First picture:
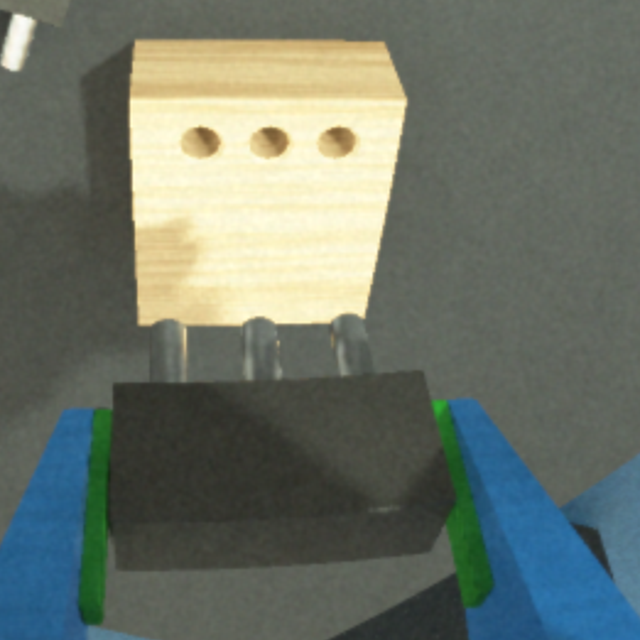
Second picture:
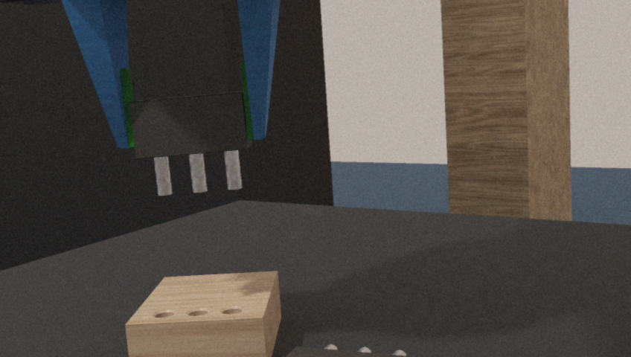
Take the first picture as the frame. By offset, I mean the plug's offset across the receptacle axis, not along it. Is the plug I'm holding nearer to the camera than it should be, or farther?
It's nearer than it should be.

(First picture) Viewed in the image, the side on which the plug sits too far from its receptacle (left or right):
Left
